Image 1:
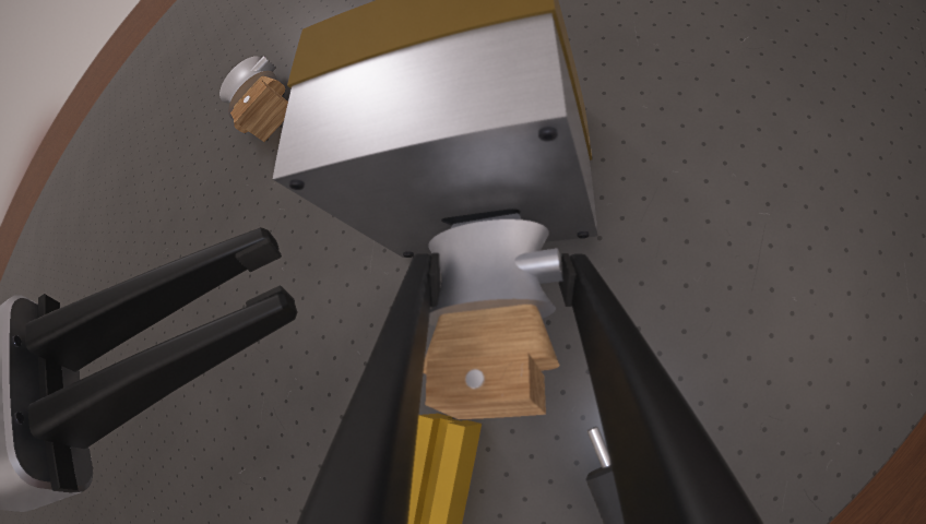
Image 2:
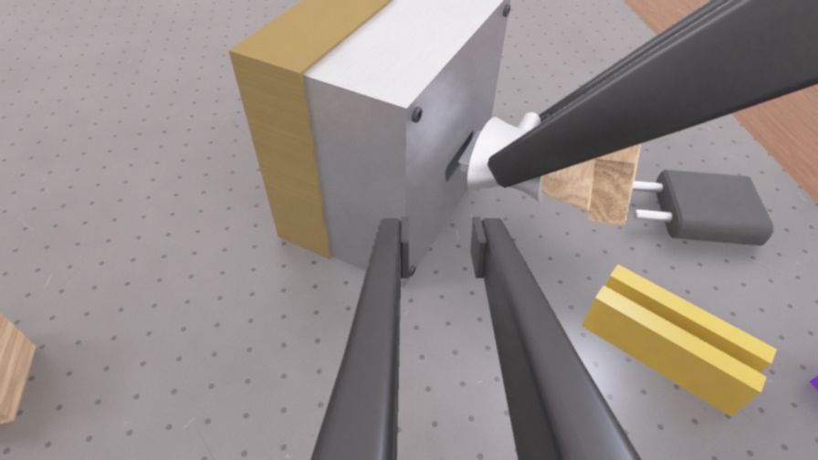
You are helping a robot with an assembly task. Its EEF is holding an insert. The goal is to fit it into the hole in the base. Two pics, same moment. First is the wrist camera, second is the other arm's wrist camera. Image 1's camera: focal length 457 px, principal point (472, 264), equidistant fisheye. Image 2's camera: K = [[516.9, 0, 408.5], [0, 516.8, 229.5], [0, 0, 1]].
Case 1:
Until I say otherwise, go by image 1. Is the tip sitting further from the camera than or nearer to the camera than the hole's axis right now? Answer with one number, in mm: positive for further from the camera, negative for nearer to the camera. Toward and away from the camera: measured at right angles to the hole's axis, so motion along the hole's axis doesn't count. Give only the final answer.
-3.1

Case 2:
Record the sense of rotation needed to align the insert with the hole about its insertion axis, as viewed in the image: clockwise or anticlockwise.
anticlockwise

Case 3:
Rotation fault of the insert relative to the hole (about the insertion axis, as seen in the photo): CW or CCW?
CW

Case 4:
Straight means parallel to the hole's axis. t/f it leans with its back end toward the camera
true

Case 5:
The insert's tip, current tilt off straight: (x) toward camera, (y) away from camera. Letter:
y

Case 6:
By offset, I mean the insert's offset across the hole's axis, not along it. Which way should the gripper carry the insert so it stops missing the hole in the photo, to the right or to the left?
It should carry it to the left.

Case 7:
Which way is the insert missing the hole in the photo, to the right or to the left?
It's missing it to the right.

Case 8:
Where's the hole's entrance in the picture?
(482, 218)

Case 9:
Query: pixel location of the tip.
(487, 223)

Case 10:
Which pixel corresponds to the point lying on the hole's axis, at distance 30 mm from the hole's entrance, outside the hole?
(483, 302)

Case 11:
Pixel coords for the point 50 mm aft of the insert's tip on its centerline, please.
(489, 365)

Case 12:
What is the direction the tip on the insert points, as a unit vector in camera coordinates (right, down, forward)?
[0.00, -0.88, 0.47]

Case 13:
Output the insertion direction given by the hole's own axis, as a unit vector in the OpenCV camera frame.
[0.00, -0.96, 0.28]

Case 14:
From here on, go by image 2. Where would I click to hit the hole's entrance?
(459, 157)

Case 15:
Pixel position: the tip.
(468, 151)

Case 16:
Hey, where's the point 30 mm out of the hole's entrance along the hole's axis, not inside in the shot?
(528, 181)

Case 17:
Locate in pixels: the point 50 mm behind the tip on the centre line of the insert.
(595, 167)

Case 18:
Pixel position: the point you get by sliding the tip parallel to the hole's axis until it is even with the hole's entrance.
(462, 149)

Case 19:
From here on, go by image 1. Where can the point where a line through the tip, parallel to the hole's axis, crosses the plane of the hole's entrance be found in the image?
(487, 215)
